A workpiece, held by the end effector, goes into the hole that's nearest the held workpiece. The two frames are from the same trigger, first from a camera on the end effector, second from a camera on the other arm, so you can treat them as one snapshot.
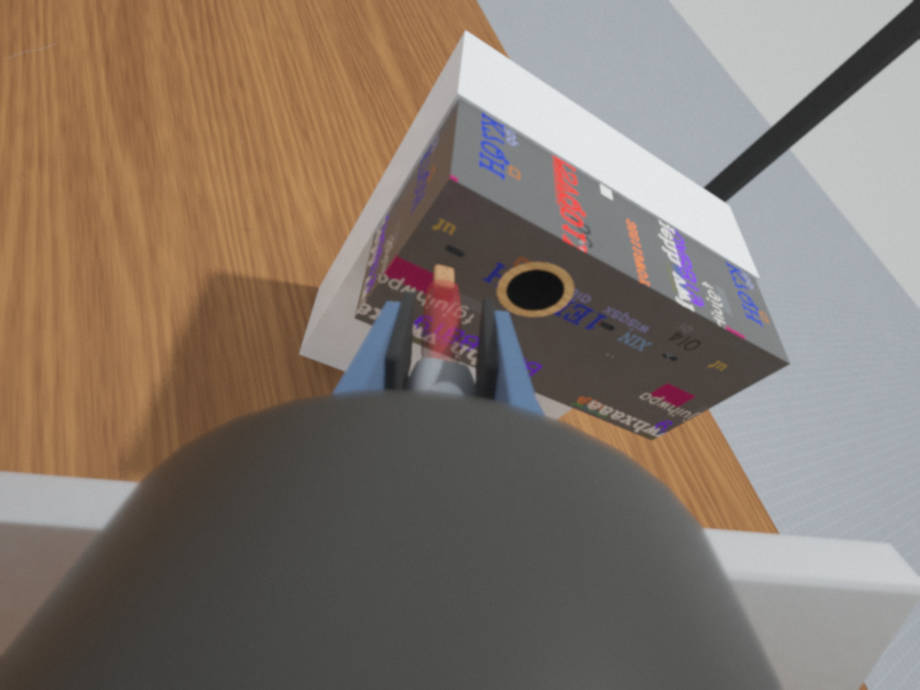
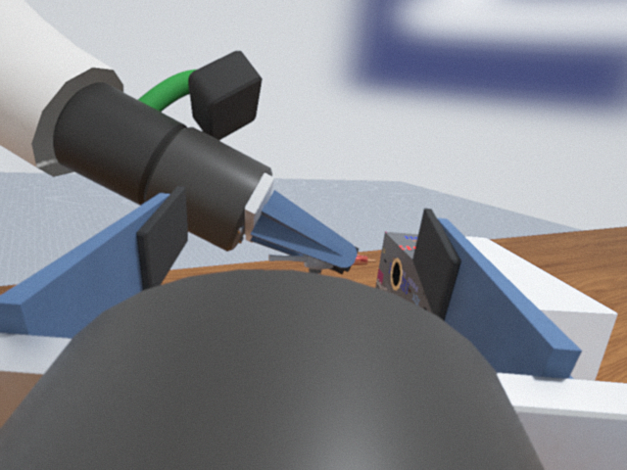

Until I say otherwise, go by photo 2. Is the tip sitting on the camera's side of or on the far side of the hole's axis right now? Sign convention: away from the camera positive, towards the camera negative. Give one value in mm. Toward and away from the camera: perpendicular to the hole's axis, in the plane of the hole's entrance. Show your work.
Photo 2: tip at [375, 260], hole at [385, 260]
Photo 1: tip at [444, 268], hole at [454, 251]
Let g be the gap along the axis, d the offset away from photo 2's camera, and s the offset downward in photo 2
s ≈ 0.4 mm
In photo 2 it looks 6.1 mm out along the axis: 0.95 g + 0.31 d = 6.1
In photo 1 it looks -2.0 mm across the axis (right is positive): -0.99 d - 0.13 s = -2.0
Solving: g = 5.8 mm, d = 2.0 mm
Answer: +2.0
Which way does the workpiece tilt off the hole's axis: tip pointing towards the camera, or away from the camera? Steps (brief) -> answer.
If it were straight, the workpiece would be seen about 73° from end-on
It's seen about 70° from end-on
Its rear end leans 73 - 70 = 3° towards the camera, so its tip points away from the camera
Answer: Away
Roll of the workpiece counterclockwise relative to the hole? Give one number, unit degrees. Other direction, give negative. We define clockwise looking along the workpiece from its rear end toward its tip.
+13
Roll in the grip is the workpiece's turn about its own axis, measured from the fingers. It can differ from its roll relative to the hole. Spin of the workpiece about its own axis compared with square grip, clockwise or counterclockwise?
Clockwise
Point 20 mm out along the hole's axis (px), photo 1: [448, 316]
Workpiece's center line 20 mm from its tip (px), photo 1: [441, 341]
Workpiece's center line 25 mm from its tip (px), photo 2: [336, 259]
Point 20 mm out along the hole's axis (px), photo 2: [353, 258]
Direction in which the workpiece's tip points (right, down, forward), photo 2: [0.98, 0.04, 0.19]
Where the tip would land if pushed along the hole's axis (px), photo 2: [384, 261]
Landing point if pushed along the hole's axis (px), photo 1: [446, 250]
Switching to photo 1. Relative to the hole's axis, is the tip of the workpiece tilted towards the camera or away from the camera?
Towards
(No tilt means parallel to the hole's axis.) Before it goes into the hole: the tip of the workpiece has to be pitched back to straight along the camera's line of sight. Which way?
Away from the lens
